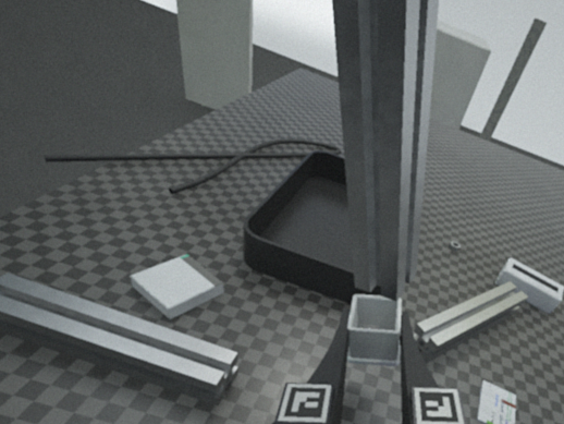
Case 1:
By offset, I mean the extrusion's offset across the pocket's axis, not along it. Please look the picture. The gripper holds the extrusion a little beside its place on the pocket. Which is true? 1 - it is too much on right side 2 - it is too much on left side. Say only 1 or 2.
1

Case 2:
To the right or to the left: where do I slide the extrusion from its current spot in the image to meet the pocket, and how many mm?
To the left, 4.3 mm

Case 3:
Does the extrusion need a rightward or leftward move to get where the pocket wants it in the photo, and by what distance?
Leftward, 4.3 mm

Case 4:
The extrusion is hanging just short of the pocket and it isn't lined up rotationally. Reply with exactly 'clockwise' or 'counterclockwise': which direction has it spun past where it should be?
clockwise

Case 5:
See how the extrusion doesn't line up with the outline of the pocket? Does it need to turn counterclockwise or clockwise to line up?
counterclockwise

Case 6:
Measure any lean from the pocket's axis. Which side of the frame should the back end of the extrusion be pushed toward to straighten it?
Right

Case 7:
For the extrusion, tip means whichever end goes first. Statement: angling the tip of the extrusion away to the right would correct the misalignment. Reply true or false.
false
